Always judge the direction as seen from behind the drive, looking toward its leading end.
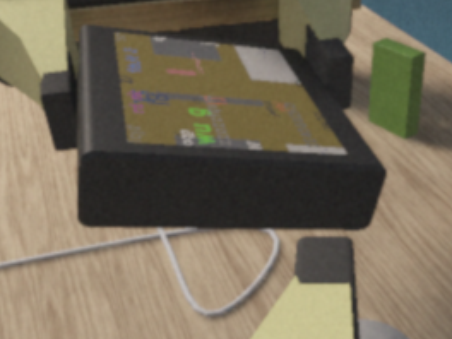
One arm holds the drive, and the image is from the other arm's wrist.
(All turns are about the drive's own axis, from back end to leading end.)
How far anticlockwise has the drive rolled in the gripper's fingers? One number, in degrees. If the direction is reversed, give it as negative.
+14
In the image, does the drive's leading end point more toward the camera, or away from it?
toward
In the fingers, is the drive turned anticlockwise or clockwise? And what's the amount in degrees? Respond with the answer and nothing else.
anticlockwise, 14°
